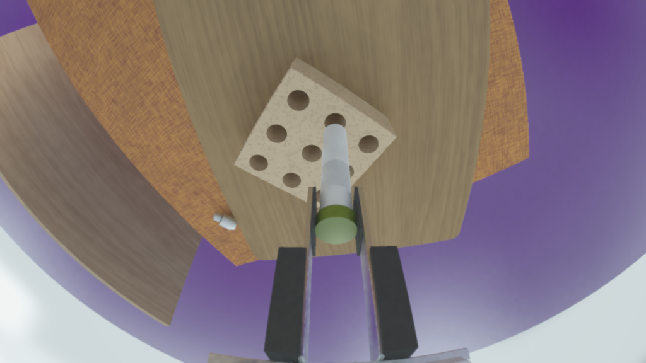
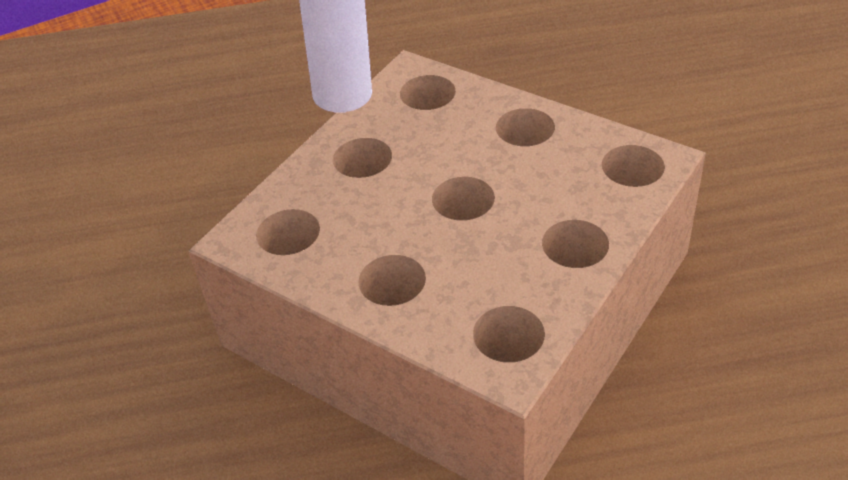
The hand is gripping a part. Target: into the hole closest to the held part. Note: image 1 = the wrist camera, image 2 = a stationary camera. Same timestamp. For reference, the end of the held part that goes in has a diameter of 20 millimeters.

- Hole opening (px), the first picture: (335, 123)
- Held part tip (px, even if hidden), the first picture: (334, 133)
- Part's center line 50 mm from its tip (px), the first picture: (335, 166)
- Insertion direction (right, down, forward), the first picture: [0.01, -0.60, 0.80]
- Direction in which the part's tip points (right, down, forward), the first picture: [0.03, -0.64, 0.77]
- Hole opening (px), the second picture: (362, 157)
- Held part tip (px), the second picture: (342, 95)
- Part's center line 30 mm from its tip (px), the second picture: (334, 20)
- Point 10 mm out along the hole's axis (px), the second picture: (359, 136)
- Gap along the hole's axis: 29.4 mm
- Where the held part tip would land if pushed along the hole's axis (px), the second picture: (353, 160)
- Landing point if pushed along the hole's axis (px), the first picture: (334, 119)
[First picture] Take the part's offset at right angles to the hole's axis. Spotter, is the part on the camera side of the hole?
Yes
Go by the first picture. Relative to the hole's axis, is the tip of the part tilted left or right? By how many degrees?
Right, 1°
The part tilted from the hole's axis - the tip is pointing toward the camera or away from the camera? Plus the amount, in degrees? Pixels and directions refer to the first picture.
Toward, 2°
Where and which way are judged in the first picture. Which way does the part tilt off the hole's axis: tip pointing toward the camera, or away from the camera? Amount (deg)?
Toward, 2°
